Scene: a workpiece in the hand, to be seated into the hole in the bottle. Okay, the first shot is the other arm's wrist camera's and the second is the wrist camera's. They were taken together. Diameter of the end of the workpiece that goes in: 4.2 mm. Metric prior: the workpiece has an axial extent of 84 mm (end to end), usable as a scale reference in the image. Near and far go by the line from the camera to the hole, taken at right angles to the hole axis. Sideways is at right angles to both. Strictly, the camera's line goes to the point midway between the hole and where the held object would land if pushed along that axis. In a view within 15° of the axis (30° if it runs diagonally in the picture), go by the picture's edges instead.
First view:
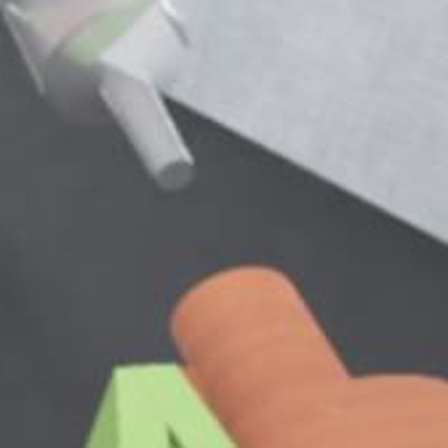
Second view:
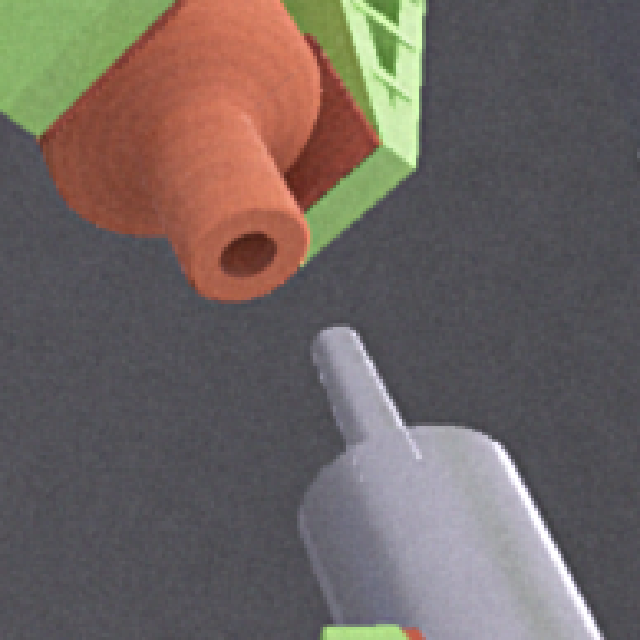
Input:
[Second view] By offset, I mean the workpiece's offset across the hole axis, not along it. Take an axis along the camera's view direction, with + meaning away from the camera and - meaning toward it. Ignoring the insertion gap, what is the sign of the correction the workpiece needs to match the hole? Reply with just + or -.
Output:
+

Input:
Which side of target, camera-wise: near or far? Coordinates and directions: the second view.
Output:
Near.

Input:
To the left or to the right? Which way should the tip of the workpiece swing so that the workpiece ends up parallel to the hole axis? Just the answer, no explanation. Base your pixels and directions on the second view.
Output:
Left

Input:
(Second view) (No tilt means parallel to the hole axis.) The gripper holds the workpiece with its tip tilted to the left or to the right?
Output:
The tip is tilted to the right.

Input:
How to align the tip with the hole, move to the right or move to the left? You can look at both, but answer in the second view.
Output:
Left
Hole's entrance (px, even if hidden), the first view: x=229, y=309
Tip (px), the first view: x=175, y=175
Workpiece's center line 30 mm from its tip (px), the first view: x=83, y=12
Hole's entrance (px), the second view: x=248, y=255
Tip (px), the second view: x=333, y=343
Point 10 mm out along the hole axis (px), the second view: x=283, y=324
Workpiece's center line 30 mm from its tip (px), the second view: x=450, y=605
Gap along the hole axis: 15.9 mm
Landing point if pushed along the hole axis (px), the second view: x=274, y=232
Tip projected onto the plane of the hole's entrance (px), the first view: x=240, y=285

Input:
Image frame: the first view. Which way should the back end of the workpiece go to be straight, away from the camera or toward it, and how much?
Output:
Toward the camera, 3 degrees.

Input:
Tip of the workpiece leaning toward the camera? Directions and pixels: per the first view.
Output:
Yes
